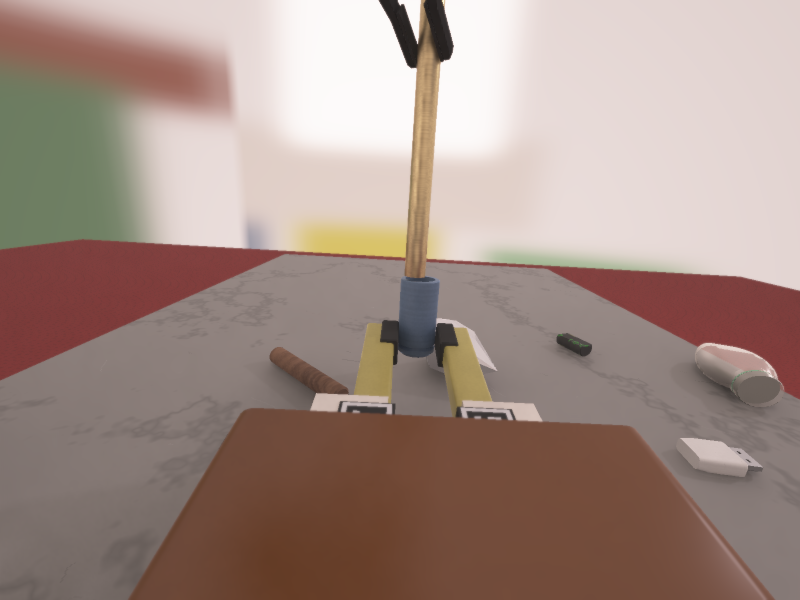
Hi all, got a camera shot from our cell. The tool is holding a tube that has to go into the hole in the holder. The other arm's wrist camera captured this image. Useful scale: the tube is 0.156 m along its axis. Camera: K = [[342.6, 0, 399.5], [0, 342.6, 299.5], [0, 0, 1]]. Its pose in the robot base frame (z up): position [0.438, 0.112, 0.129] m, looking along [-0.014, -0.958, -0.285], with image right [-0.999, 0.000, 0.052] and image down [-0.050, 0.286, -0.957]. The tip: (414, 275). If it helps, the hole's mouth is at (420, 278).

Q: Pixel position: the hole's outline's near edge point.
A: (420, 281)
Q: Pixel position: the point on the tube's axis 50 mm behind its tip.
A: (422, 157)
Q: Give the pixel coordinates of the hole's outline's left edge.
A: (405, 277)
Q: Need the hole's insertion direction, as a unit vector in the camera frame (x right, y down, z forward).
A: [-0.05, 0.97, 0.25]
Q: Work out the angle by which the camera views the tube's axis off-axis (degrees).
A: 80 deg
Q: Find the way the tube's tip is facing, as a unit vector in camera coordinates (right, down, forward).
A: [-0.05, 0.97, 0.25]
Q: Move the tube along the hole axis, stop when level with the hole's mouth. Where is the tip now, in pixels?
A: (414, 279)
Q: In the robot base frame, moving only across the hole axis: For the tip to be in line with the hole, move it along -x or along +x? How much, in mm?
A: -x, 3 mm
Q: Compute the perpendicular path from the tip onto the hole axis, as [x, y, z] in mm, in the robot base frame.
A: [-2.9, -3.0, -0.1]
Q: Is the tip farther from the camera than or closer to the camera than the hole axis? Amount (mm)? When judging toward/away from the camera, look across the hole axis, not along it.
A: Can't tell exactly from this view: probably between 11 mm closer and 1 mm farther. A closer look or another angle would help.
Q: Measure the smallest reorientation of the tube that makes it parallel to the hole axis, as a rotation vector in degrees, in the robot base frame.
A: [0, 0, 0]
